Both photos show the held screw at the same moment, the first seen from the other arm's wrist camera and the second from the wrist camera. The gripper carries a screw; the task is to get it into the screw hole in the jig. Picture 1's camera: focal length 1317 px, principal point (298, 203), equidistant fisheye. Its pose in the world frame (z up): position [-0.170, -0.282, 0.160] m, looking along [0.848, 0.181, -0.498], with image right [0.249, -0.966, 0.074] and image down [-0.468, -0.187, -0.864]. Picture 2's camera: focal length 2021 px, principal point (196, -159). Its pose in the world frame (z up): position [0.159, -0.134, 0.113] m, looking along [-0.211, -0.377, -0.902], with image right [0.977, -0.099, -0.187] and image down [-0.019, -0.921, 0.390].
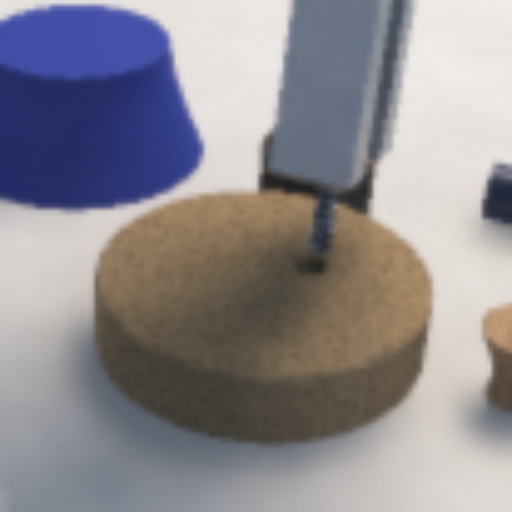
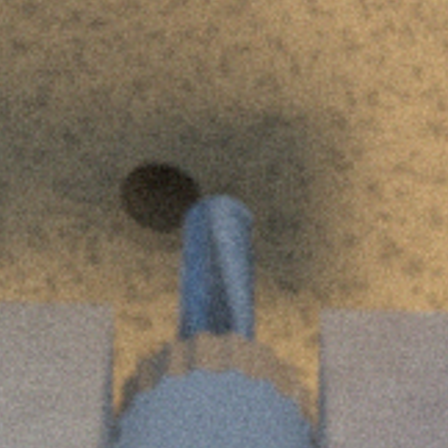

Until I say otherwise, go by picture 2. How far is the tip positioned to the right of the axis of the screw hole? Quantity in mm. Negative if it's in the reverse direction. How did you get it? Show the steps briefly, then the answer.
Tip at (218, 224), screw hole at (157, 205)
Gap along the axis ≈ 1.7 mm
Pushed straight in, it lands at (221, 213)
Its miss has a component of 63.5 px to the right
Scale that way ≈ 12.02 px/mm
Offset = 63.5 / 12.02 = 5.3 mm
Final answer: 5.3
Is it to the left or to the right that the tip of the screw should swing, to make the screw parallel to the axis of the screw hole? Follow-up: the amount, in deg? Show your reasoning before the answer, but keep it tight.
Tip at (218, 224)
20 mm back along its center line: (215, 382)
If it were straight, that would be at (170, 378)
The difference has a component of 44.2 px to the right
At about 13.67 px/mm, that's 44.2 / 13.67 = 3.2 mm
Its back end leans asin(3.2 / 20) = 9° that way, so its tip points to the left
Final answer: Right, 9°
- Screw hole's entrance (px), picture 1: (311, 264)
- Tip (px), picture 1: (319, 249)
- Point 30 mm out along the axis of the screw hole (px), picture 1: (320, 165)
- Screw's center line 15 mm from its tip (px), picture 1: (327, 198)
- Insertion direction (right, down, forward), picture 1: [-0.07, 0.86, 0.50]
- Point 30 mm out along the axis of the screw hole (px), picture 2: (70, 442)
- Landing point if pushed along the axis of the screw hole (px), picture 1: (318, 255)
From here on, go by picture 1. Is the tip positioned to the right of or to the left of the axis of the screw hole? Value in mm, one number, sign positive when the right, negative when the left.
1.7
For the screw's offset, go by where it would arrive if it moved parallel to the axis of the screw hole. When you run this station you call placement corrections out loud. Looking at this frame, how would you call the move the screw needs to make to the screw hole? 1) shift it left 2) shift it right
1
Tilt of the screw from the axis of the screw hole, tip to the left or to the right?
Left
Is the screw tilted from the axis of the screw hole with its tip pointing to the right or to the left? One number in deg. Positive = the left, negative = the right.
3
